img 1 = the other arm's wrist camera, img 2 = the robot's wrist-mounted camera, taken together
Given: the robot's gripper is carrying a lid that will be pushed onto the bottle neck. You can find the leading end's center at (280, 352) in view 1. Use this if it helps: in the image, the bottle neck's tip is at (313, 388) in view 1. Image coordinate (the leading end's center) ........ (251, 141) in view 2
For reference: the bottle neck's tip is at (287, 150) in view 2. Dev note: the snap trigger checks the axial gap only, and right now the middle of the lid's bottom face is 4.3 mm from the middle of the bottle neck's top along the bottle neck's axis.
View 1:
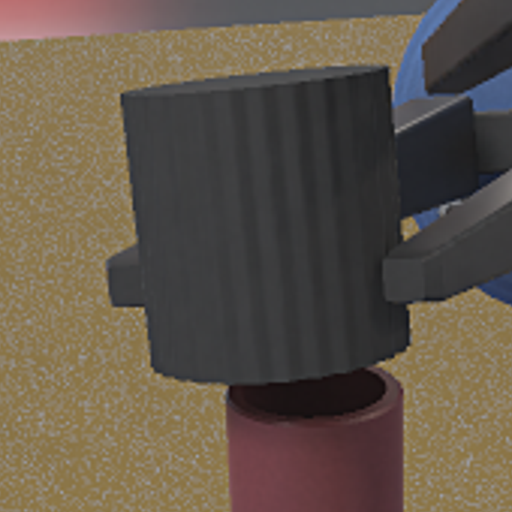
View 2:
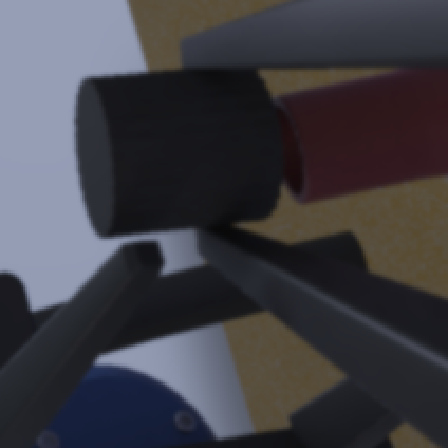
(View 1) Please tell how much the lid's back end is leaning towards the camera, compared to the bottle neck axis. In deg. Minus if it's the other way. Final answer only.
-9

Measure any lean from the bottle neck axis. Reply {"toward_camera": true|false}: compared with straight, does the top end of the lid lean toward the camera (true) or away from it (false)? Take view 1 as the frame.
{"toward_camera": false}

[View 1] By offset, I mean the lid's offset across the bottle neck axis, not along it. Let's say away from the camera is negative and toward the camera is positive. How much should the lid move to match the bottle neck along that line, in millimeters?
-2 mm

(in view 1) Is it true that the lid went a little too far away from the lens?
No

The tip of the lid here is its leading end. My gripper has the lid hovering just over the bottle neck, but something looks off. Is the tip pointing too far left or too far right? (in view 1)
Too far right.

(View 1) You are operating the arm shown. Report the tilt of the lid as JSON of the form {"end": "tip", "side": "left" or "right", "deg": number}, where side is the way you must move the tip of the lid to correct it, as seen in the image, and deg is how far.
{"end": "tip", "side": "left", "deg": 3}
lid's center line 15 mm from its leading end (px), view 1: (264, 186)
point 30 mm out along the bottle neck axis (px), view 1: (304, 62)
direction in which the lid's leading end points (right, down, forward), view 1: [0.10, 0.97, 0.22]
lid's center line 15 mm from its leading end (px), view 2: (154, 151)
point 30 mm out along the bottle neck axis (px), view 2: (87, 192)
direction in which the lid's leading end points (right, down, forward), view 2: [0.98, -0.08, 0.18]
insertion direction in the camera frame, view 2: [0.98, -0.20, 0.06]
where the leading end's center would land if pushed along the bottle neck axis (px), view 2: (279, 135)
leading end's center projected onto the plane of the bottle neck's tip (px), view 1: (282, 396)

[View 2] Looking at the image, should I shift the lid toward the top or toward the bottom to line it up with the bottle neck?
Shift it toward the bottom of the image.

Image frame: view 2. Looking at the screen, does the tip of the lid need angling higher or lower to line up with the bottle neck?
Higher
